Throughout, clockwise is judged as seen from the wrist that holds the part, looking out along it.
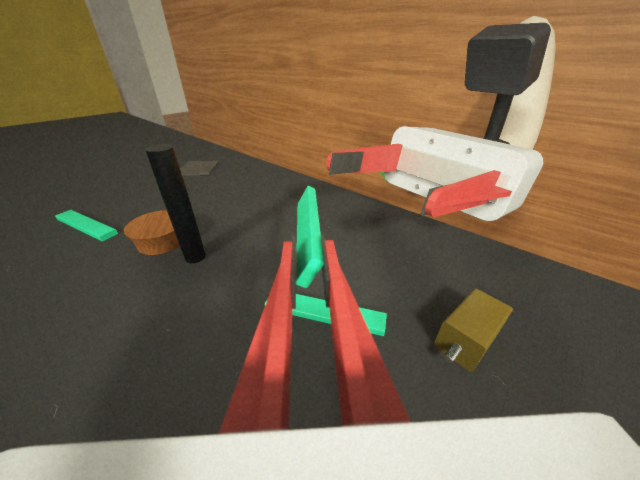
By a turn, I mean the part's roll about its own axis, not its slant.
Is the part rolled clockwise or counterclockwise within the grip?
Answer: clockwise

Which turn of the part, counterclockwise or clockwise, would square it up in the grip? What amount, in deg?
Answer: 30° counterclockwise

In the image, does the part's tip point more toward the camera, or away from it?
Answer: away
